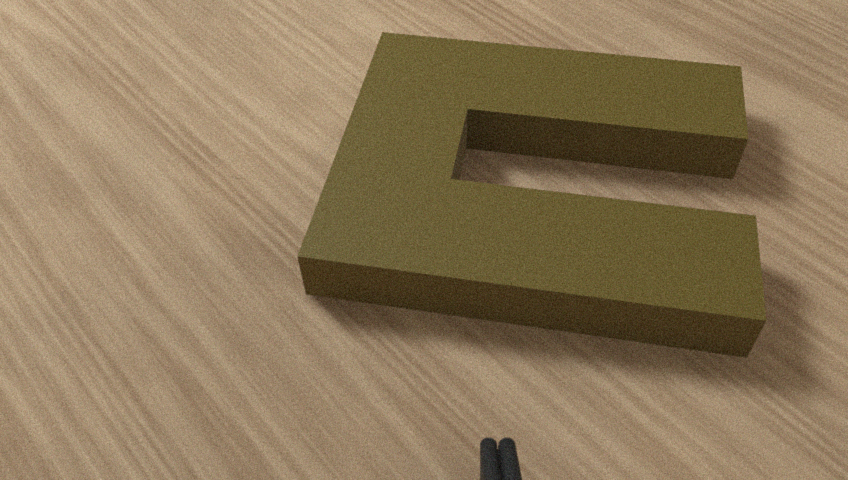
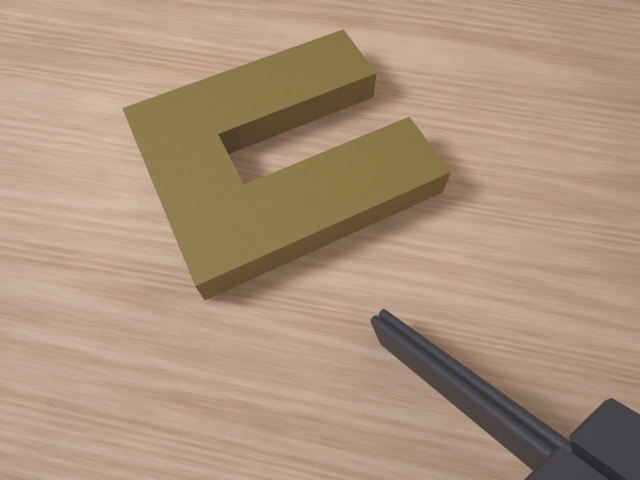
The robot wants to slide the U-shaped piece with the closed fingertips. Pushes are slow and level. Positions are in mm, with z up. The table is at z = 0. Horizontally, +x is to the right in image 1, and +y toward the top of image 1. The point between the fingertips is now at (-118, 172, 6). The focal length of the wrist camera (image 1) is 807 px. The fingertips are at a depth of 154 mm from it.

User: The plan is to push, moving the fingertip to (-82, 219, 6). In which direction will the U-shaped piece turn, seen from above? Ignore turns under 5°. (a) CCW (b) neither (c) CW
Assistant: a
